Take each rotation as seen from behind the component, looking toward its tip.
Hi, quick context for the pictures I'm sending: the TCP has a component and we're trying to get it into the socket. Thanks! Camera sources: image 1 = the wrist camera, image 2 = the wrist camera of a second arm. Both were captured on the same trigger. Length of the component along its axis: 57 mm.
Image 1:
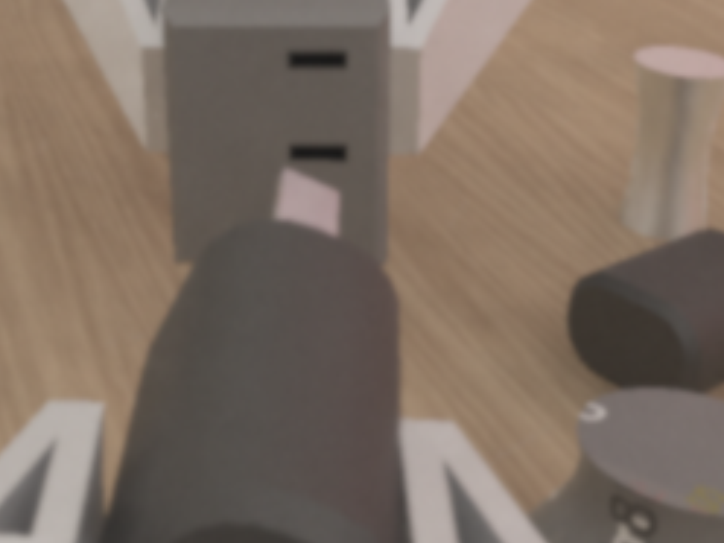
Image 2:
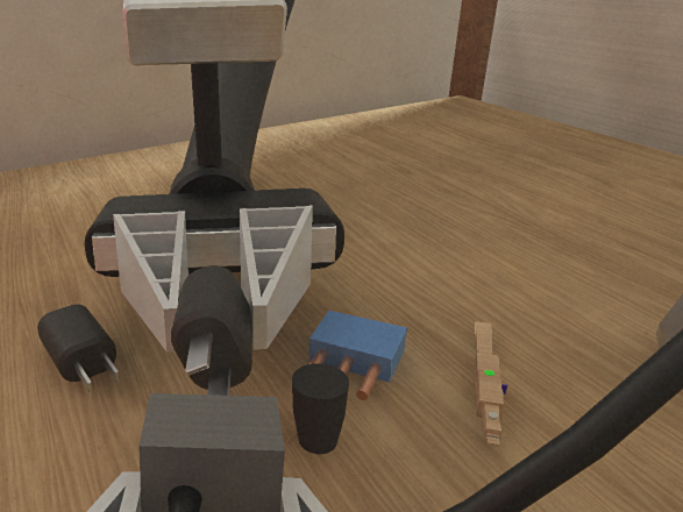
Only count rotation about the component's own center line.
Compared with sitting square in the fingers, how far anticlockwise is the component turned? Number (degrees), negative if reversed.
-23
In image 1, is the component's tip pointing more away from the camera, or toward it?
Away
